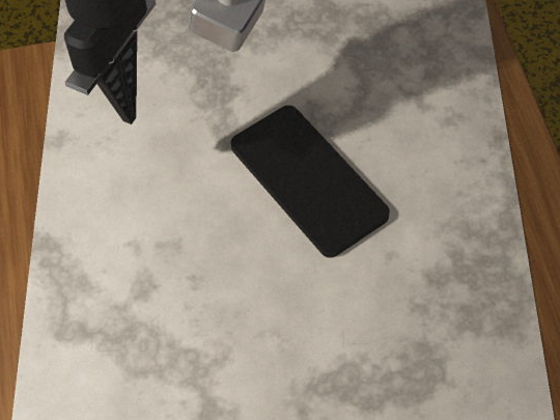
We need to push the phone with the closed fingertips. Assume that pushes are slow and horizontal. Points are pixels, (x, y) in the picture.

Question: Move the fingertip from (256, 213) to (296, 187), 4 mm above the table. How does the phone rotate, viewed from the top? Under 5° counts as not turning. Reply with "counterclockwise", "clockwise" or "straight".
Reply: straight
